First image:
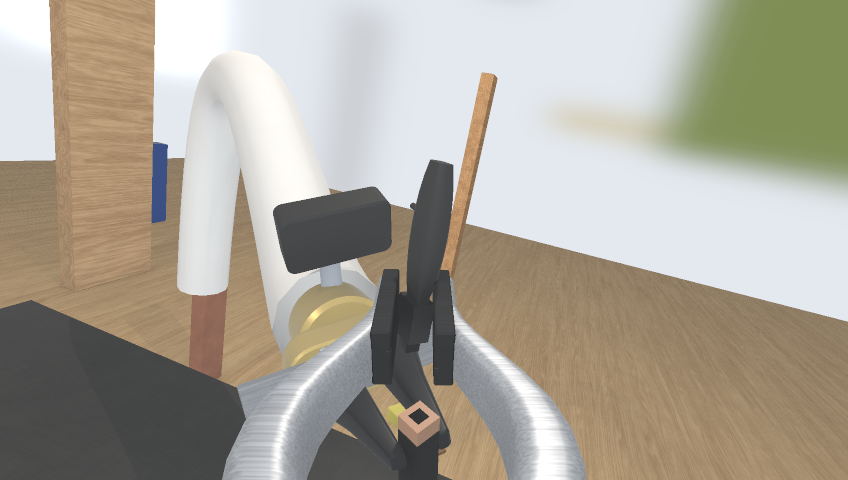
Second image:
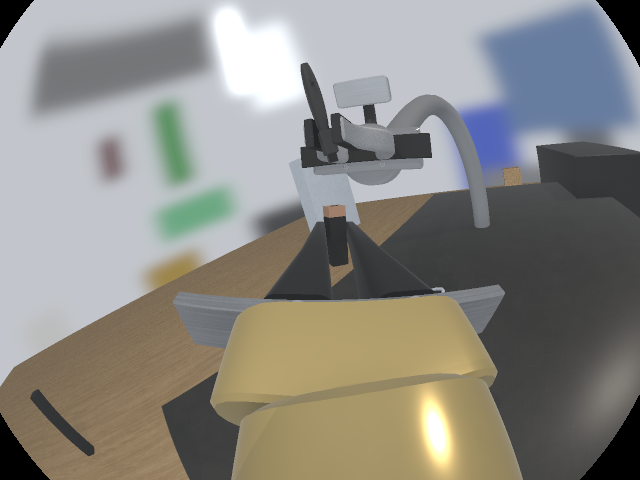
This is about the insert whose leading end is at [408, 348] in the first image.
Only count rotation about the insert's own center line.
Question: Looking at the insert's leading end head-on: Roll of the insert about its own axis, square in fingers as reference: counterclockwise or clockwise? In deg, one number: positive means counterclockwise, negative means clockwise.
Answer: -30
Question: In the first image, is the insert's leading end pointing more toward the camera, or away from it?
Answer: away
